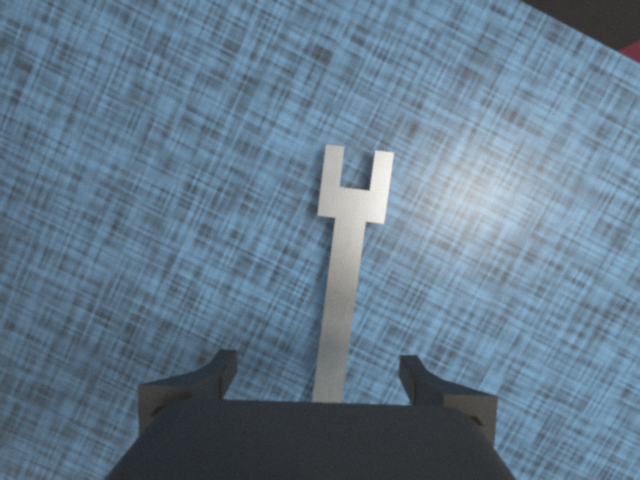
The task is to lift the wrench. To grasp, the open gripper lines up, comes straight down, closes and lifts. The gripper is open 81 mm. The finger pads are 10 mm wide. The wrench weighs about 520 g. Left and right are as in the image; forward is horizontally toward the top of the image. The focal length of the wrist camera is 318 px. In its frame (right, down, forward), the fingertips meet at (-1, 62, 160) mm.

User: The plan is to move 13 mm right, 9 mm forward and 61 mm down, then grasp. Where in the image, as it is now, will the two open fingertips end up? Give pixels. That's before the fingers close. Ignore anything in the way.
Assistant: (279, 308) and (397, 312)

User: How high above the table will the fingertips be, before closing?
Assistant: 9 mm

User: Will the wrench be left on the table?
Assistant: No.
